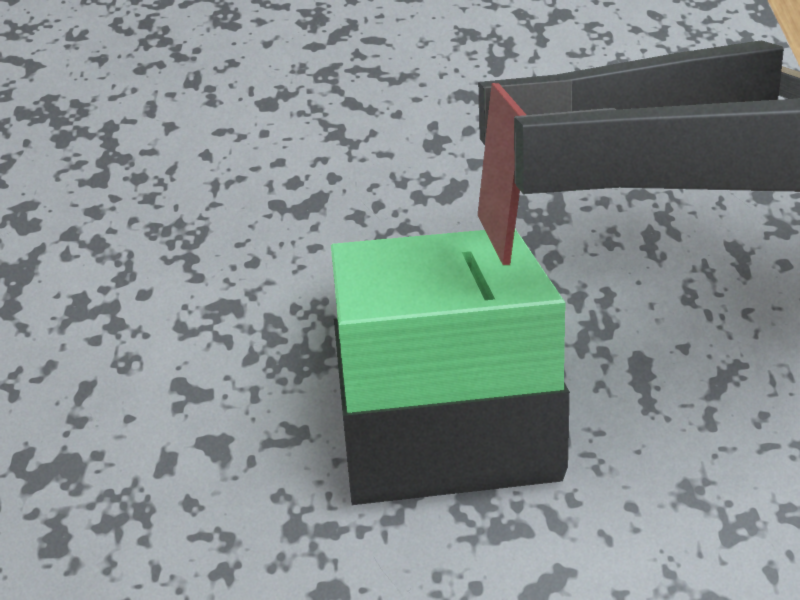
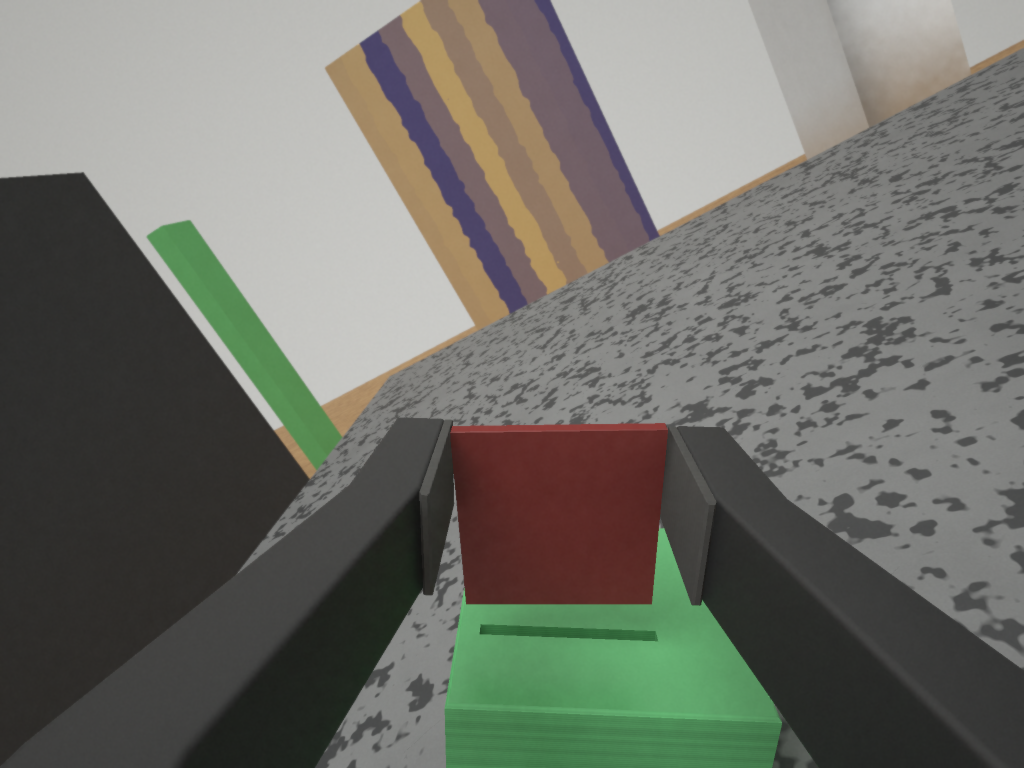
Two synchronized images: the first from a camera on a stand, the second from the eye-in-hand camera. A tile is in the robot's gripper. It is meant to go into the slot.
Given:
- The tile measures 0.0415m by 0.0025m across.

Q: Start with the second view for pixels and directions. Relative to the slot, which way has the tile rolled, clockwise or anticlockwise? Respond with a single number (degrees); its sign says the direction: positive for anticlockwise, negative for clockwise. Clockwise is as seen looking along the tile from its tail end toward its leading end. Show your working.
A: Across its leading end, its midline runs from [466, 600] to [650, 600]
Matched to the slot, that would run from [466, 600] to [650, 600]
So it's rolled about 0°
Answer: 0
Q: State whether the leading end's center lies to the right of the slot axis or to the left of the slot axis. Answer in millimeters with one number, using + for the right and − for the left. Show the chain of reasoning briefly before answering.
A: Leading end at [558, 600], slot at [568, 632]
Gap along the axis ≈ 13.1 mm
Pushed straight in, it lands at [555, 646]
Its miss has a component of 11.7 px to the left
Scale that way ≈ 4.26 px/mm
Offset = 11.7 / 4.26 = 2.7 mm
Answer: -2.7
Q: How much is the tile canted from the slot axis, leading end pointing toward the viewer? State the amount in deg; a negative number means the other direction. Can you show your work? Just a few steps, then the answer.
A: If it were straight, the tile would be seen about 51° from end-on
It's seen about 44° from end-on
Its tail end leans 51 - 44 = 7° toward the viewer, so its leading end points away from the viewer
Answer: -7
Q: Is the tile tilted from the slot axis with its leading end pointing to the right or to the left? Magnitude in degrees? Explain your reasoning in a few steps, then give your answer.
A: Leading end at [558, 600]
30 mm back along its center line: [557, 492]
If it were straight, that would be at [564, 483]
The difference has a component of 5.8 px to the left
At about 4.87 px/mm, that's 5.8 / 4.87 = 1.2 mm
Its tail end leans asin(1.2 / 30) = 2° that way, so its leading end points to the right
Answer: right, 2 deg
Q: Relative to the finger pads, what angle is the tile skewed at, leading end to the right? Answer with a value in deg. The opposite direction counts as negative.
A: 3
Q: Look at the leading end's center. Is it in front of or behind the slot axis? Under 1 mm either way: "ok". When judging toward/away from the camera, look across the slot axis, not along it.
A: in front
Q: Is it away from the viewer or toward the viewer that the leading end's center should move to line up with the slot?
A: away
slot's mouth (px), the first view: [477, 274]
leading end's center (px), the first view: [492, 239]
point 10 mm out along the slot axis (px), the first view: [476, 246]
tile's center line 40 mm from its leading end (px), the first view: [507, 116]
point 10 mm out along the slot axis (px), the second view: [570, 598]
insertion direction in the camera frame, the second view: [-0.02, 0.94, 0.34]
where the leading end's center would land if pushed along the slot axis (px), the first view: [493, 276]
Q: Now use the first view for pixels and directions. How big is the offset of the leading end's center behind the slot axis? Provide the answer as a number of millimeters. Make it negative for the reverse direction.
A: -2.2
